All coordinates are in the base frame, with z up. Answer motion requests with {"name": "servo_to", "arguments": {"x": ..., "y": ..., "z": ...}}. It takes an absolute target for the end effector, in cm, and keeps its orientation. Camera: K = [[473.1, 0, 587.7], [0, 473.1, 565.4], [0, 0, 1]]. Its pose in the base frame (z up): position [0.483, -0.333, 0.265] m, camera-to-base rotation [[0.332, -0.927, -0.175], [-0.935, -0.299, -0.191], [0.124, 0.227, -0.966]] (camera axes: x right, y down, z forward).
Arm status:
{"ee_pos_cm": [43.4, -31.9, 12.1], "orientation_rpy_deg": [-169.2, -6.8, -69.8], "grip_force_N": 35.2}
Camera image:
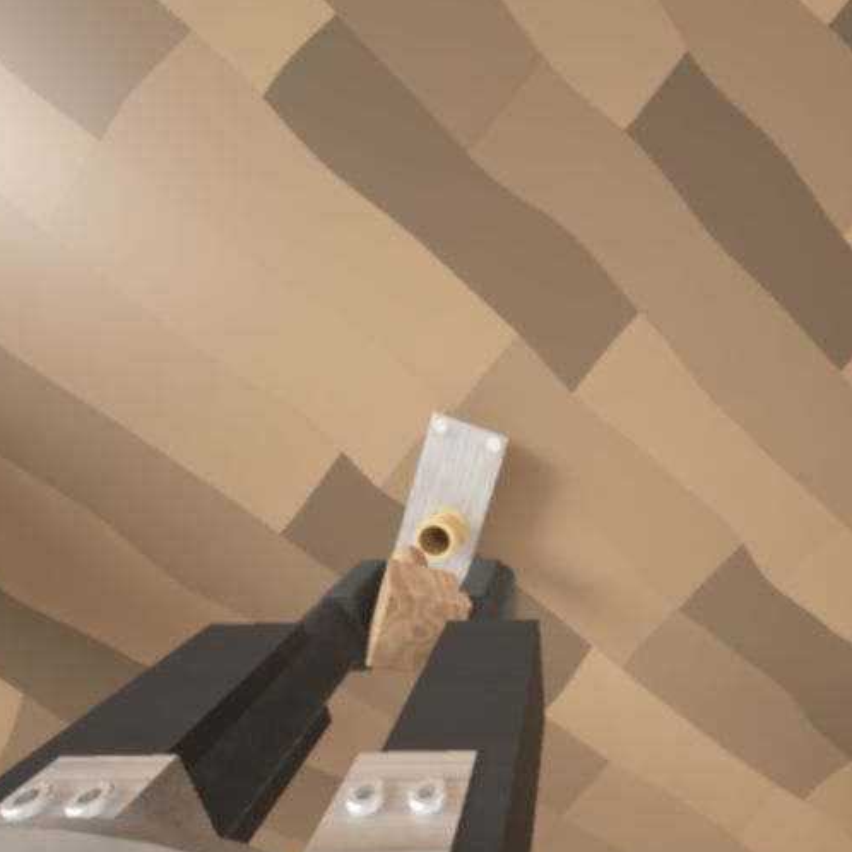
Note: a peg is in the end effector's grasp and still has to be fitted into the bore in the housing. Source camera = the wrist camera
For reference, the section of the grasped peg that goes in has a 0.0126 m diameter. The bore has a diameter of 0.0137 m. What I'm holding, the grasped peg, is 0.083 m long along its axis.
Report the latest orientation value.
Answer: [-169.2, -6.8, -69.8]
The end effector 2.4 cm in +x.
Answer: {"name": "servo_to", "arguments": {"x": 45.8, "y": -31.9, "z": 12.1}}
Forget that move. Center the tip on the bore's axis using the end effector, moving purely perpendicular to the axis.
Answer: {"name": "servo_to", "arguments": {"x": 43.8, "y": -32.2, "z": 12.1}}
